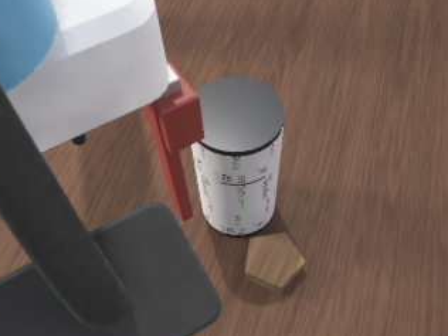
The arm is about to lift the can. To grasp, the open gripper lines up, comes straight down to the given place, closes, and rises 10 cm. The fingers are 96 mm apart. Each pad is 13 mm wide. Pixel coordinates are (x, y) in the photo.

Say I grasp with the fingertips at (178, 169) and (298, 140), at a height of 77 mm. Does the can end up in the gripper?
Yes
